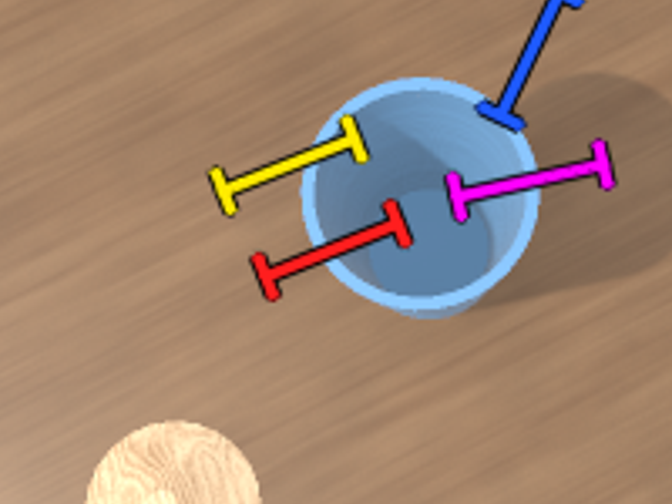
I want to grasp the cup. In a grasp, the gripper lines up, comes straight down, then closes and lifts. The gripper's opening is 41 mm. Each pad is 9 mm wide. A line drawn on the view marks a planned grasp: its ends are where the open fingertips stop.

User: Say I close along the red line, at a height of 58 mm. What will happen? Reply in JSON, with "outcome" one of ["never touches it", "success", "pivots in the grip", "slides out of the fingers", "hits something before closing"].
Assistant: {"outcome": "success"}
